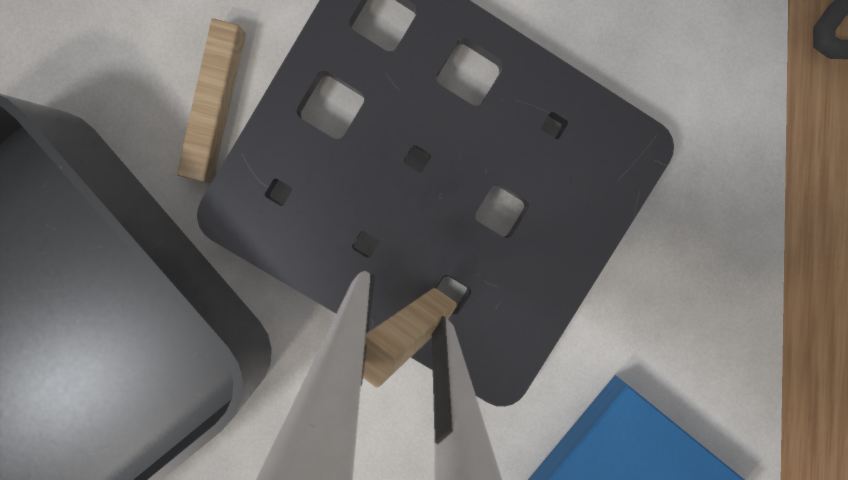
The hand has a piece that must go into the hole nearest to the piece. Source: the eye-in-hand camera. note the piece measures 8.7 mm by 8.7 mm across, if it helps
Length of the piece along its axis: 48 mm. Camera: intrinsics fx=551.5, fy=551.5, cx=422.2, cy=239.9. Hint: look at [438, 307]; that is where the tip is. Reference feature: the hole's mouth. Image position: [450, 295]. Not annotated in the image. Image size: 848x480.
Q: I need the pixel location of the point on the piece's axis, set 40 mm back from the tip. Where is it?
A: [386, 349]
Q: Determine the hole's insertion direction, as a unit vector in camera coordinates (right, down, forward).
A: [-0.04, -0.07, 1.00]
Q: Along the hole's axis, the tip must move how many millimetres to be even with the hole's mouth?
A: Can't tell exactly from nearly end-on: roughly 7 to 25 mm. A side view would settle it.
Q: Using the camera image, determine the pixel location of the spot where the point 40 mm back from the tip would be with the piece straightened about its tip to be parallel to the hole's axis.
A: [450, 341]
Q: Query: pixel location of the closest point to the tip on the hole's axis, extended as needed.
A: [453, 301]
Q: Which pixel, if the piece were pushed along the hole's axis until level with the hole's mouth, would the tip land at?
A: [436, 300]
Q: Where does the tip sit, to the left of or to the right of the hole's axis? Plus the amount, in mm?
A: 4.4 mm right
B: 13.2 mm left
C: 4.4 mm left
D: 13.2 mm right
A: C
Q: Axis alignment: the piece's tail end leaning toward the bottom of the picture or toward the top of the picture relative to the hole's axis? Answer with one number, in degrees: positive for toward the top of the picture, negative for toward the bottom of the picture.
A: -3
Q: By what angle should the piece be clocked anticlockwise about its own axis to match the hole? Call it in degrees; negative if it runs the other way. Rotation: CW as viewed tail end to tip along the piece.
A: 0
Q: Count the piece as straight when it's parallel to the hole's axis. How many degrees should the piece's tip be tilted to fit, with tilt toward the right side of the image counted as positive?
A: -21°
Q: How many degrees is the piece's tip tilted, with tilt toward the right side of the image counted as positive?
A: 21°
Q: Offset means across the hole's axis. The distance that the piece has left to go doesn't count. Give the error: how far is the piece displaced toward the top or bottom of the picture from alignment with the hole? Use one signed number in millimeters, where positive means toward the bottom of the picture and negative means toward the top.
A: +1.6 mm
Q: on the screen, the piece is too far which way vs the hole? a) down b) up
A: a
